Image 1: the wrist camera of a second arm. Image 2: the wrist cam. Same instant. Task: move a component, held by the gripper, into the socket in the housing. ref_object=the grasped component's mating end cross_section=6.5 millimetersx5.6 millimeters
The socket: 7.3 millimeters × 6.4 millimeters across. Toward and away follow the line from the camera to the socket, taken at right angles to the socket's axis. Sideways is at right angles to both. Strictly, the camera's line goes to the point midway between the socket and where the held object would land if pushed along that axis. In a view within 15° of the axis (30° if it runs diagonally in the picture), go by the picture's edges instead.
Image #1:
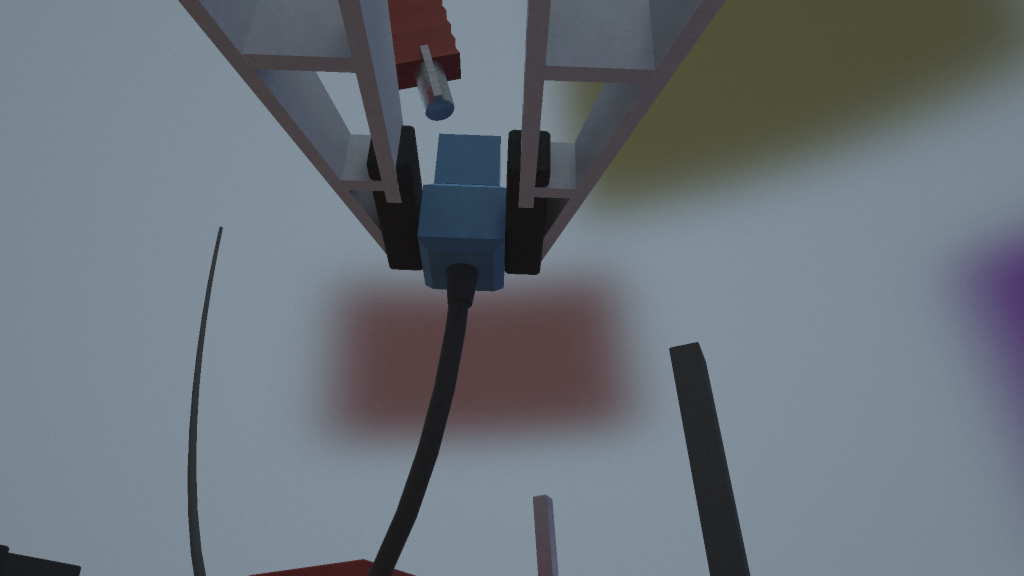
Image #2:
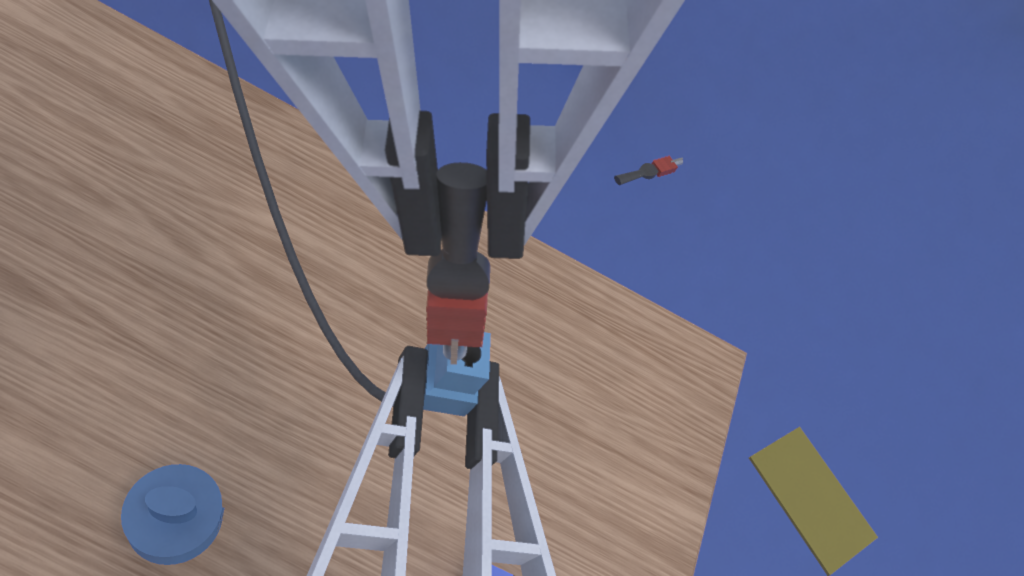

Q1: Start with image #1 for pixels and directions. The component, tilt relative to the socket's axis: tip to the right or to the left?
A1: Right
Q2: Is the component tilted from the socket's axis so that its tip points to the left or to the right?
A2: Right
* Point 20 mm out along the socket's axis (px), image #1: [477, 77]
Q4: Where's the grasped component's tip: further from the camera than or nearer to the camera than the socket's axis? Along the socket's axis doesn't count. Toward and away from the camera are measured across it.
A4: Nearer
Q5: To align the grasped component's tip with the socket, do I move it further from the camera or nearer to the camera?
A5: Further
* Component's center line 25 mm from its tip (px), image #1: [412, 15]
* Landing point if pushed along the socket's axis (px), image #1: [436, 141]
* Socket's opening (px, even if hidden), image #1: [470, 158]
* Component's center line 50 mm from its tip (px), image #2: [461, 229]
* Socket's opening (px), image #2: [469, 351]
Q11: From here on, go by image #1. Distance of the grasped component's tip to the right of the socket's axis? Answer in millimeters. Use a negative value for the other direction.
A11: -6.3
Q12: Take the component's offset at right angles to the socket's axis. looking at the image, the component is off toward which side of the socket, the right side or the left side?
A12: the left side
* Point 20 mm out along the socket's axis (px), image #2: [498, 315]
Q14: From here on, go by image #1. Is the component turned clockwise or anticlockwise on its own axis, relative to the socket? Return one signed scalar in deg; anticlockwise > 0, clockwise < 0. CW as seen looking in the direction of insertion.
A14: 0.0
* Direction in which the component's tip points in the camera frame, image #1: [0.26, 0.86, -0.45]
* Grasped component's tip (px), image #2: [454, 350]
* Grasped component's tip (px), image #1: [439, 110]
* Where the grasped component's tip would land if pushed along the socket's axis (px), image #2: [445, 362]
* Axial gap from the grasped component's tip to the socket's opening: 7.3 mm
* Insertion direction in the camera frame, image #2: [-0.38, 0.47, 0.80]
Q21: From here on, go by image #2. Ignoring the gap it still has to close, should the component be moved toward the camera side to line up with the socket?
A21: No
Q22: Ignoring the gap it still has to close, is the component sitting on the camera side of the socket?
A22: Yes
